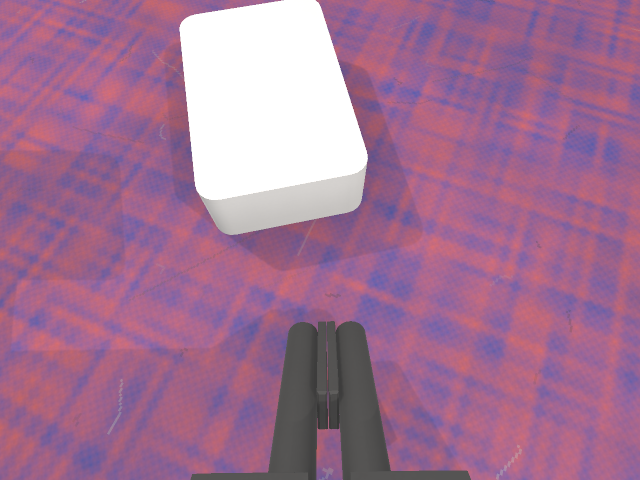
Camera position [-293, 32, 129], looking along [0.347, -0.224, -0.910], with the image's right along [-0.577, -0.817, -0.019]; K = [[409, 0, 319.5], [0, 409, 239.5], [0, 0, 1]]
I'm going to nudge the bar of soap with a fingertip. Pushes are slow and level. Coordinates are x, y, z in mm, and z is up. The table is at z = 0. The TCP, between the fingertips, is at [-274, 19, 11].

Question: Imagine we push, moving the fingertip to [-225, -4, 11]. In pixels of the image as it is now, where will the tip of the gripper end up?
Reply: [298, 178]

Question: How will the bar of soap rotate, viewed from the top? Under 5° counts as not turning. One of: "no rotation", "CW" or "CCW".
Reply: no rotation

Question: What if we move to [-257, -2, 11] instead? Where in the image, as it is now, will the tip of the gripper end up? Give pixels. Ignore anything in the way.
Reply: [350, 253]
